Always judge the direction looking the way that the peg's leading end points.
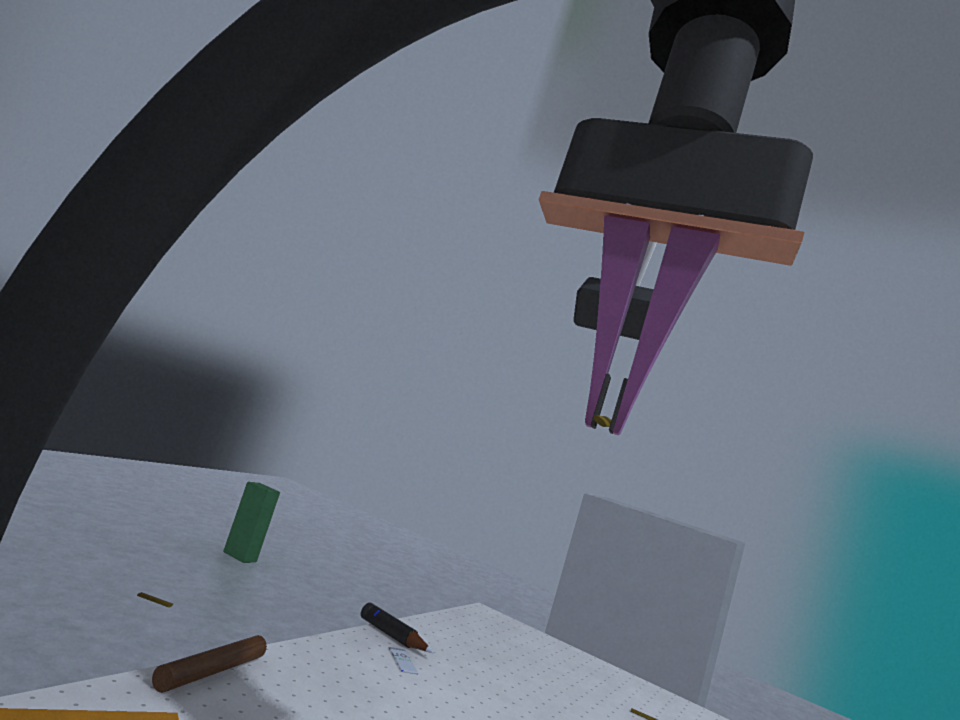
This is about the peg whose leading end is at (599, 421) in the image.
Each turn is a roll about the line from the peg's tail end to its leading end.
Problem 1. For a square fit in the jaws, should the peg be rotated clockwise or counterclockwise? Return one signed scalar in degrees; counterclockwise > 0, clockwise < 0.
-27
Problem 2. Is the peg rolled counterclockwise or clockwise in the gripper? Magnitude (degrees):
Counterclockwise, 27°
